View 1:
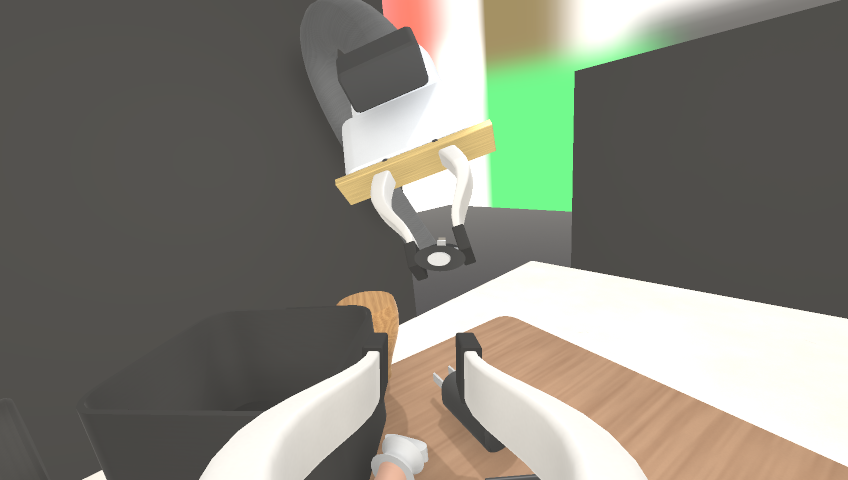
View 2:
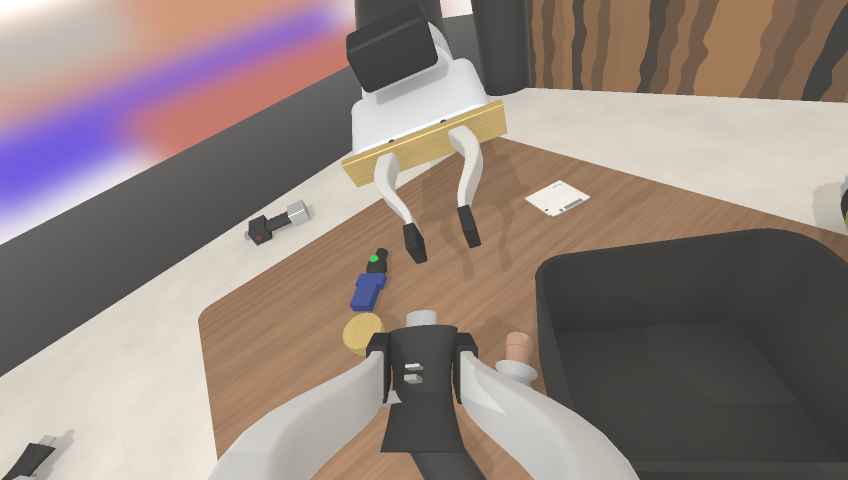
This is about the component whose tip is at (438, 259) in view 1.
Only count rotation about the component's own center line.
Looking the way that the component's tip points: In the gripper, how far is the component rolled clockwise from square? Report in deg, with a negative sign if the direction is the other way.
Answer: -19
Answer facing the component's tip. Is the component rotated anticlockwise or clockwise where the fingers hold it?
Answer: clockwise
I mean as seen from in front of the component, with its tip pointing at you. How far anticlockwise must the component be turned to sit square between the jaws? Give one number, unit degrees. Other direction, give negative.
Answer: 19
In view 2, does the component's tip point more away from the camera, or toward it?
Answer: away
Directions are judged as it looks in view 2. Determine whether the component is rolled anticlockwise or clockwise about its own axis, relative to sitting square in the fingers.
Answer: anticlockwise
